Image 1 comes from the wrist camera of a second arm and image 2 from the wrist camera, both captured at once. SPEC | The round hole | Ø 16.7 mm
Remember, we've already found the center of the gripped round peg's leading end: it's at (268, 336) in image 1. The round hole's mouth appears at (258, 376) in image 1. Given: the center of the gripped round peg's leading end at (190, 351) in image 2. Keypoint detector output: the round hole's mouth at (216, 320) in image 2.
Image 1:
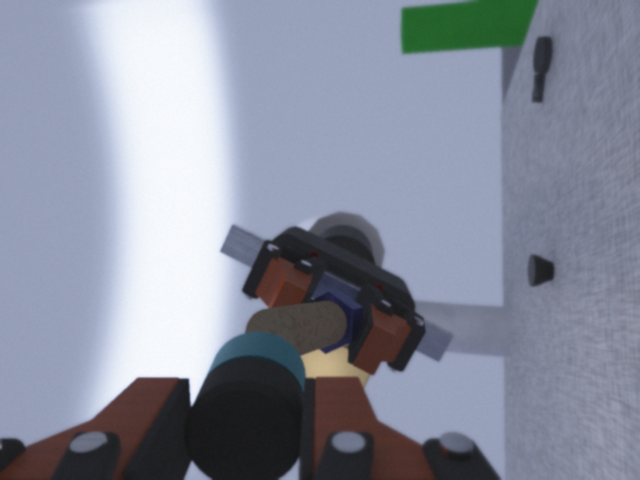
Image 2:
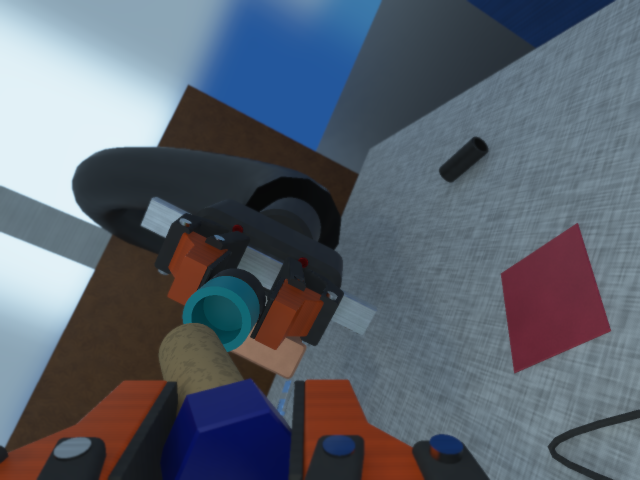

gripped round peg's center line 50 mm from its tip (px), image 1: (334, 320)
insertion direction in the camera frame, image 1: [0.02, 0.19, -0.98]
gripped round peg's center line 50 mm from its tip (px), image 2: (234, 460)
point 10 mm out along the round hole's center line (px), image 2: (206, 332)
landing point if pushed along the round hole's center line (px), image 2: (217, 320)
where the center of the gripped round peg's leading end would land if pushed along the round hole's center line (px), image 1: (259, 377)
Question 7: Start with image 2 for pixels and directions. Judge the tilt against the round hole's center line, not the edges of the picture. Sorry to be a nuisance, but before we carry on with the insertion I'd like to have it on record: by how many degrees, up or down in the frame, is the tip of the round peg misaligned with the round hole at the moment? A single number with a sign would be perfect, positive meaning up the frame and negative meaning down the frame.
-2°
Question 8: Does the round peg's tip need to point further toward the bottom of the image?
No
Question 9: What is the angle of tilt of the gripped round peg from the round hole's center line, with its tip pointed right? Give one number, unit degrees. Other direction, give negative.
-29
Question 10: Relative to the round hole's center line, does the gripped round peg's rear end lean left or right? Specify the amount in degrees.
right, 29°
